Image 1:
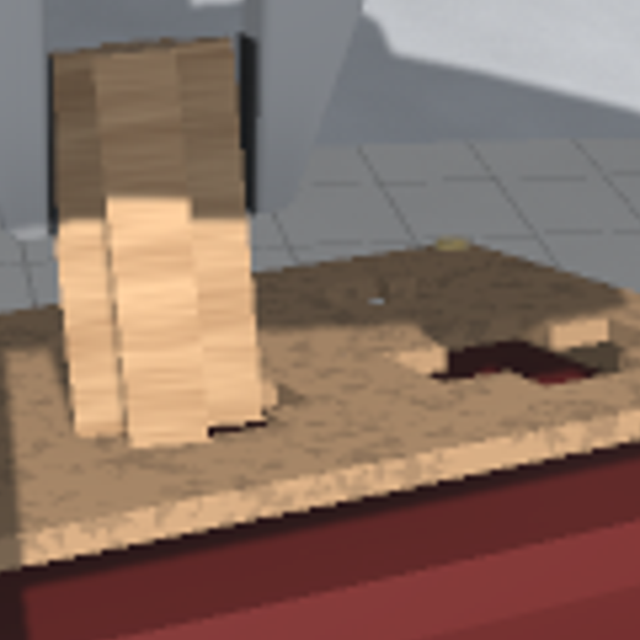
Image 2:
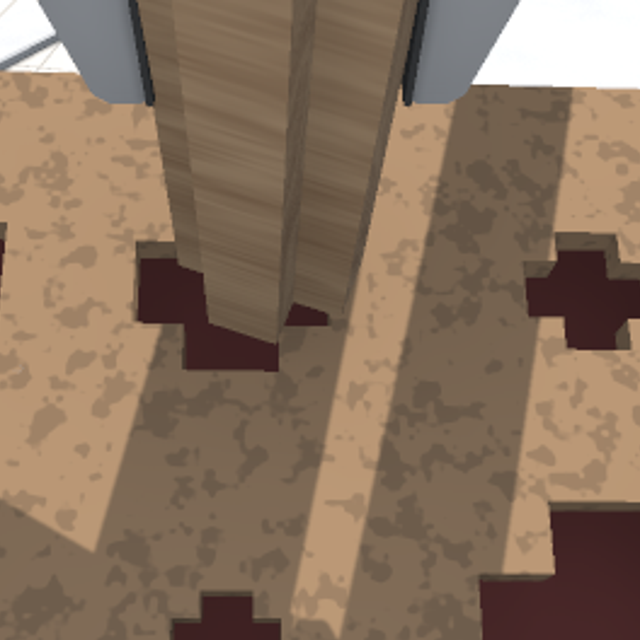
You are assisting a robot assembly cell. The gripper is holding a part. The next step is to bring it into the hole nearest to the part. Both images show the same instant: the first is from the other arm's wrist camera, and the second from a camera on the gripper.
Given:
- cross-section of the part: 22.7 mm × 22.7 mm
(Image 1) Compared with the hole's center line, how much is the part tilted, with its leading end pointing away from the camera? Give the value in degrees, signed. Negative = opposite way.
0
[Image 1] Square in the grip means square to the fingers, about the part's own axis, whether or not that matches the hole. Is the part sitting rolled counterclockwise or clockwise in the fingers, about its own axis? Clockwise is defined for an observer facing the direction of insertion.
clockwise
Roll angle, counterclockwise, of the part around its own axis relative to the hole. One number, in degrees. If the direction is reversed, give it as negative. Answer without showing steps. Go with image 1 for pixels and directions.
-19
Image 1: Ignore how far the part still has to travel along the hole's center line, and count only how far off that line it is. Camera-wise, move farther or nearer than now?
Farther
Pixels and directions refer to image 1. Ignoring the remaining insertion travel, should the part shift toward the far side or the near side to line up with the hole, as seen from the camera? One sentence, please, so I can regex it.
It should shift toward the far side.
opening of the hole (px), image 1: (199, 407)
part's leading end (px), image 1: (169, 418)
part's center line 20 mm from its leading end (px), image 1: (154, 260)
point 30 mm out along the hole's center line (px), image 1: (179, 172)
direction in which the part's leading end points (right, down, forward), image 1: [0.08, 0.95, 0.31]
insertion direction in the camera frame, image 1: [0.08, 0.95, 0.31]
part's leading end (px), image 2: (271, 262)
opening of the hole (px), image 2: (232, 282)
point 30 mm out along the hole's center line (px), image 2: (220, 68)
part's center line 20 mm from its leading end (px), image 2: (274, 134)
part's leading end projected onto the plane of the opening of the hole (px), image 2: (271, 263)
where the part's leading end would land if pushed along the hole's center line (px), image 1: (169, 420)
